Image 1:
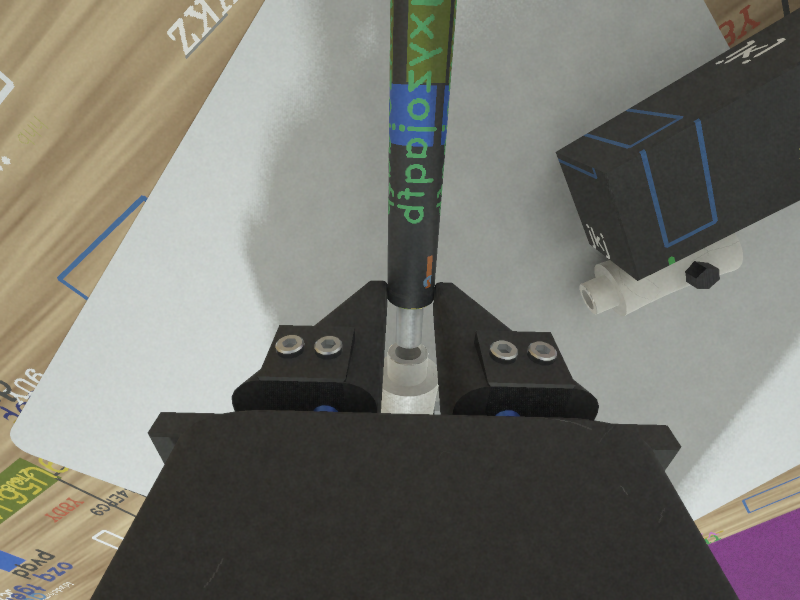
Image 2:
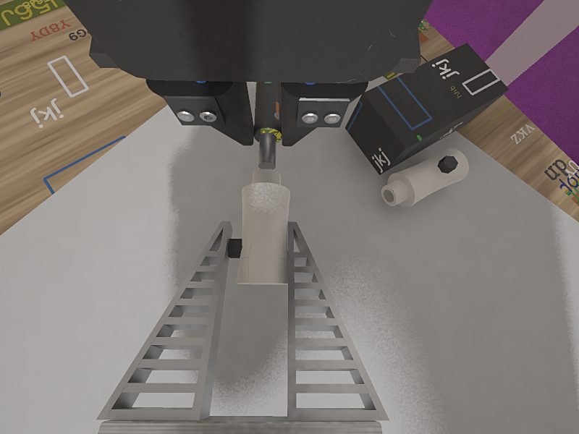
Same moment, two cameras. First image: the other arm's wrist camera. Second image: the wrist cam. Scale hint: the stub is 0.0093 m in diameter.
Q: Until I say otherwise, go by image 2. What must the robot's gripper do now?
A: It's lined up and straight, so slide it straight on.
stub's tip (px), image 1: x=408, y=340
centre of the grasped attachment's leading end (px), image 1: x=408, y=351
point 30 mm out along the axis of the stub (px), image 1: x=405, y=402
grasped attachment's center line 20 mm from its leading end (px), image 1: x=406, y=392
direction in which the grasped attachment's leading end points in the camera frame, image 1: [0.03, -0.86, -0.50]
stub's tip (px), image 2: x=267, y=166
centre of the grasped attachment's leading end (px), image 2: x=266, y=175
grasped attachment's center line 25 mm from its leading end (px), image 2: x=265, y=220
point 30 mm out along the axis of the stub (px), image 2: x=265, y=220
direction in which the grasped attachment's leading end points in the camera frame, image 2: [0.01, -0.97, 0.26]
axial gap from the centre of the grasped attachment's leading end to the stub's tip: 5.0 mm
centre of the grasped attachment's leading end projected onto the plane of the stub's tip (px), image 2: x=267, y=166
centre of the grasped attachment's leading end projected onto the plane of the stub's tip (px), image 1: x=408, y=340

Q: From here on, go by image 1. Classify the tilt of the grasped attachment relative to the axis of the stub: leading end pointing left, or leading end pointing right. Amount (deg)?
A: 0°
